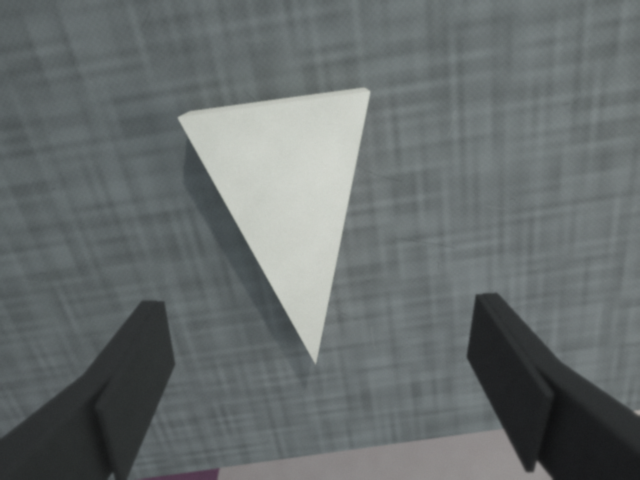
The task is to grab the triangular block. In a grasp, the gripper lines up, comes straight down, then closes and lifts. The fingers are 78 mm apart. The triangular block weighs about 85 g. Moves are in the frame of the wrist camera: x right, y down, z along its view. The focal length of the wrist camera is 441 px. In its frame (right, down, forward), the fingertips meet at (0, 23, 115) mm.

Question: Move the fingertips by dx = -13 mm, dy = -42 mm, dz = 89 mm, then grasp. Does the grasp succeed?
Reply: Yes.
